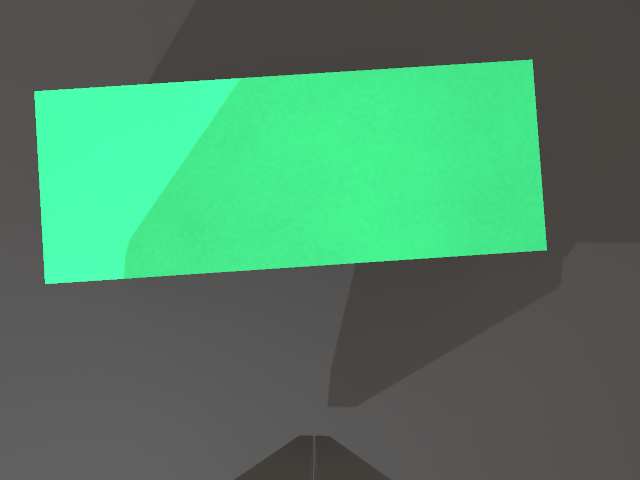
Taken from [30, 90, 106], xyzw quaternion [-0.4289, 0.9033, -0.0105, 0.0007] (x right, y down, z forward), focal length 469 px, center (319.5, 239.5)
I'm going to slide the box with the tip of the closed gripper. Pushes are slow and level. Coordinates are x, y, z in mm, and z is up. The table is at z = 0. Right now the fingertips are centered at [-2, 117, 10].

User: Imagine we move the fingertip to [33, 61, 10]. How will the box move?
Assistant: It slides, and turns counterclockwise by about 35° (seen from above).

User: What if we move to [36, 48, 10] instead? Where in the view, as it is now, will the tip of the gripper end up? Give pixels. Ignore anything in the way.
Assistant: [454, 99]
